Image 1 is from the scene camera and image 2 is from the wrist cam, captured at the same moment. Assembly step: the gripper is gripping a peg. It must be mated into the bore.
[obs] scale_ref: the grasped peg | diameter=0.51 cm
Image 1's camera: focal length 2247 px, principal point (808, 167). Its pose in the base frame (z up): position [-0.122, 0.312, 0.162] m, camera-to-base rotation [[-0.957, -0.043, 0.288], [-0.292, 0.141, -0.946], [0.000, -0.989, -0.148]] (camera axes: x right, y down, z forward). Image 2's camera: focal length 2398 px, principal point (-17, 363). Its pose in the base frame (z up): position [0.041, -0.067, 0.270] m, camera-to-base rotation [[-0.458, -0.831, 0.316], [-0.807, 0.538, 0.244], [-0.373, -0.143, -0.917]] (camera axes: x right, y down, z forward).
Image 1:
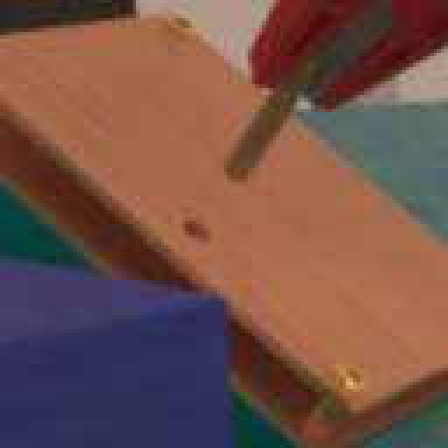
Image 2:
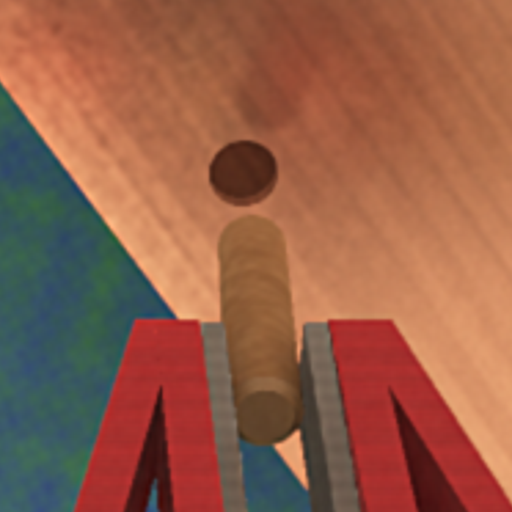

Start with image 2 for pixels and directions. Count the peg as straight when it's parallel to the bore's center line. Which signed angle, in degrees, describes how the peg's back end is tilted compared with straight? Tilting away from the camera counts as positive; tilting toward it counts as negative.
+3°

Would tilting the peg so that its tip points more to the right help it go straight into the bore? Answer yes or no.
no

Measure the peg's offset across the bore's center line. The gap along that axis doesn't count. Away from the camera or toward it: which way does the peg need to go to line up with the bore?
toward
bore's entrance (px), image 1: (197, 230)
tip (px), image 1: (234, 175)
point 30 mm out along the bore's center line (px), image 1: (280, 104)
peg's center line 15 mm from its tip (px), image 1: (273, 113)
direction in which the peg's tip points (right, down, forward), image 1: [-0.57, 0.73, 0.37]
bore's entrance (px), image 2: (243, 173)
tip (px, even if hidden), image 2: (251, 242)
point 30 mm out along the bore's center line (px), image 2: (278, 311)
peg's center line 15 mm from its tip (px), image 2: (258, 330)
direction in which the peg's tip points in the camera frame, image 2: [0.07, -0.45, 0.89]
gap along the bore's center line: 13.8 mm
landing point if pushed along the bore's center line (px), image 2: (237, 184)
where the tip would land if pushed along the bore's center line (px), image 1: (196, 232)

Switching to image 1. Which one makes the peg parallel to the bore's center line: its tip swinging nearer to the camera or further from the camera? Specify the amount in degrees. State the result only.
5 degrees nearer

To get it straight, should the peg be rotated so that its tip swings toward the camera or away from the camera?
Toward the camera

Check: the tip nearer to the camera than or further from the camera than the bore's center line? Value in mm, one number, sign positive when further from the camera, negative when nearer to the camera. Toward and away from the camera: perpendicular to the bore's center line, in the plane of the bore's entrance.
-1.0
